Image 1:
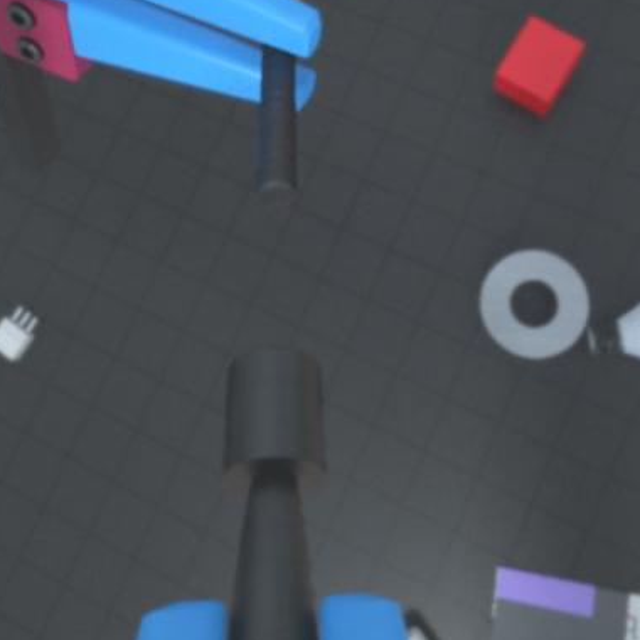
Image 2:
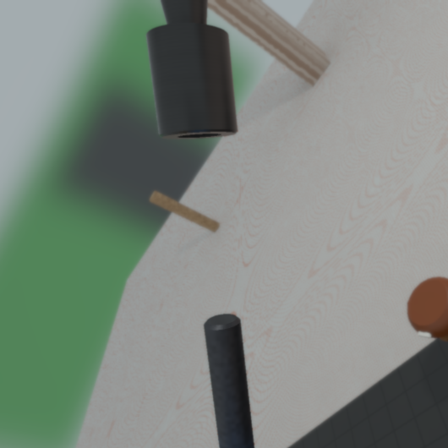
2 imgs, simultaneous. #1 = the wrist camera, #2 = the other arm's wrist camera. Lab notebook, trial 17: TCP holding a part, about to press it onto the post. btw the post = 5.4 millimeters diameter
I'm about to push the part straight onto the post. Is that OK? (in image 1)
Yes. It's lined up and straight, so guide it straight on.
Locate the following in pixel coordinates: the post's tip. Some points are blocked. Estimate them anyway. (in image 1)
(276,198)
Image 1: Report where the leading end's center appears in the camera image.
(274,370)
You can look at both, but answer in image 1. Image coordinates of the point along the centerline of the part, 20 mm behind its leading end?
(273,561)
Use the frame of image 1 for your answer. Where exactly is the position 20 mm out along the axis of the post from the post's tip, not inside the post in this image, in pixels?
(274,324)
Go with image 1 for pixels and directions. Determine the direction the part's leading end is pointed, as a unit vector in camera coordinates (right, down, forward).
[-0.07, -0.70, 0.71]
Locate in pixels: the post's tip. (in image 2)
(221,319)
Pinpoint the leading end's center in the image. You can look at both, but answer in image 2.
(199,135)
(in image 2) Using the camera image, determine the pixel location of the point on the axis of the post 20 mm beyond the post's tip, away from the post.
(205,181)
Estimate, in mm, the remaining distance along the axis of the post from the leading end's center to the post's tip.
26 mm
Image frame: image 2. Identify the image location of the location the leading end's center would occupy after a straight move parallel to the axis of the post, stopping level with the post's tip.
(221,319)
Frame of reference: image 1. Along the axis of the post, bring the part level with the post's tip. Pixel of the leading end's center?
(277,198)
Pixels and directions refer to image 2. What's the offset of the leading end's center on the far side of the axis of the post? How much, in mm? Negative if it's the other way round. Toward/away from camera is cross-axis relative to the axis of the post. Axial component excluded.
0
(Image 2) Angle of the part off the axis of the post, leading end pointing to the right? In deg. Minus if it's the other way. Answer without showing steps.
-0.4
